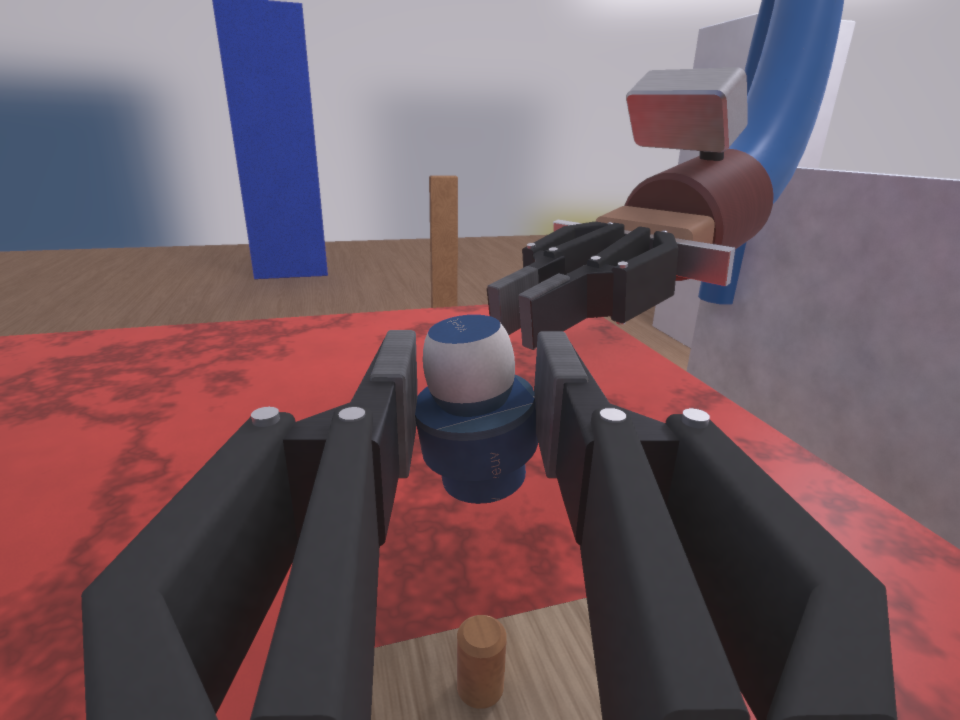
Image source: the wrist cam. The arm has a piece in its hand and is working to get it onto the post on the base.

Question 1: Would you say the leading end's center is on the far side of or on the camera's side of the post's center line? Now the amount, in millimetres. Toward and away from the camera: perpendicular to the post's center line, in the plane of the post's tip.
4.6 mm to the far side
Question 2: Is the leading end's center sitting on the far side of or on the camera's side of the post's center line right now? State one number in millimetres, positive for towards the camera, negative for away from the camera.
-4.6
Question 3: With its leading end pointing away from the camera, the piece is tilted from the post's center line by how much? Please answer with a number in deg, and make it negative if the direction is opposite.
3
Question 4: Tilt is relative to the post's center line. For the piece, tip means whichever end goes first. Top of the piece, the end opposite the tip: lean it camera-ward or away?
Away
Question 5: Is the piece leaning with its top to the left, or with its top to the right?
Top to the left
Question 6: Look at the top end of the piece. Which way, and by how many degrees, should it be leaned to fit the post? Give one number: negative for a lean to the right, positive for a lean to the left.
-7°
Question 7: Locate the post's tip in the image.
[481, 631]
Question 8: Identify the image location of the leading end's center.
[484, 475]
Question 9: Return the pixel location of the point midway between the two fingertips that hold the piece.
[476, 376]
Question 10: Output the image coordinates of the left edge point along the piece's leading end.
[442, 478]
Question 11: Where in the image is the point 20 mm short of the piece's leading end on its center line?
[476, 417]
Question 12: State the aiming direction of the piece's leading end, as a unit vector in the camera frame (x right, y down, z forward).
[0.11, 0.89, 0.44]
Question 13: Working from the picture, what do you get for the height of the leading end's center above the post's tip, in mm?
56.9
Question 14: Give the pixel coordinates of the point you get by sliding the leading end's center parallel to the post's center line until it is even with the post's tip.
[480, 619]
